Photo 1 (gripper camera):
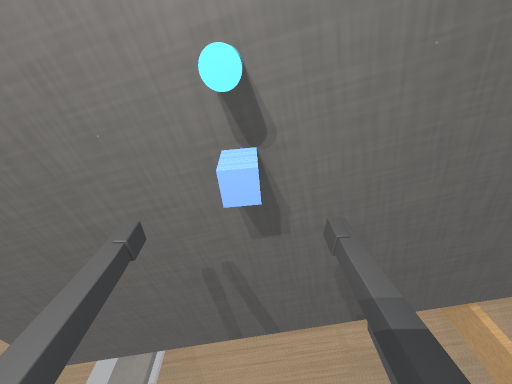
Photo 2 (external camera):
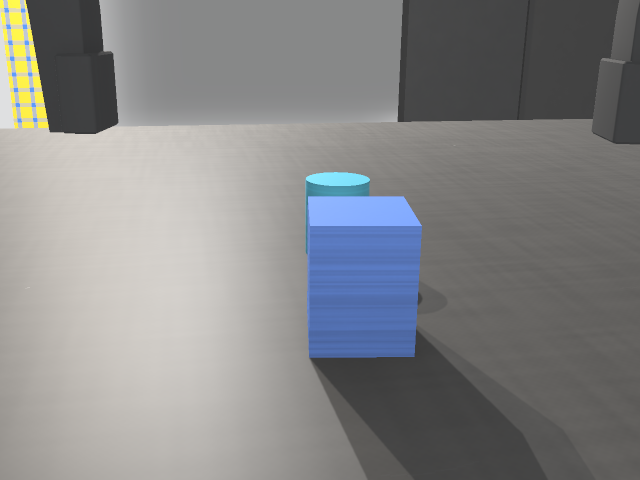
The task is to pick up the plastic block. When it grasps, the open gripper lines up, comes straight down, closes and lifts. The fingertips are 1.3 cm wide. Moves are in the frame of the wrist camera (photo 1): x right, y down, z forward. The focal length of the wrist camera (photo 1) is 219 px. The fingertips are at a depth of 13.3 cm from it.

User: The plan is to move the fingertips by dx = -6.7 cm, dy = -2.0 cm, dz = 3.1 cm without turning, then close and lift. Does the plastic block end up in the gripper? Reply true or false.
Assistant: false

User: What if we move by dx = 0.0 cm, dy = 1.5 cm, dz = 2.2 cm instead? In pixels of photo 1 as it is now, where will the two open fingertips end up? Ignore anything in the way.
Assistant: (160, 246) and (314, 242)

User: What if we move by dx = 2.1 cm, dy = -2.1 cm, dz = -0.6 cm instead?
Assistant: (175, 195) and (364, 192)

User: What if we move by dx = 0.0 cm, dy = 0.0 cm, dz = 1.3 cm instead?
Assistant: (154, 226) and (318, 223)

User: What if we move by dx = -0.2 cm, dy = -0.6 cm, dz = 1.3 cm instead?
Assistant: (150, 218) and (315, 214)

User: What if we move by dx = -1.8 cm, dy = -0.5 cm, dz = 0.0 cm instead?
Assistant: (113, 221) and (294, 217)

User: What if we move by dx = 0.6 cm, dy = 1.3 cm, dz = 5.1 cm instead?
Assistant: (182, 235) and (313, 232)

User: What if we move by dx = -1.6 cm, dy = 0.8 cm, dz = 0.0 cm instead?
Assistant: (116, 243) and (298, 239)
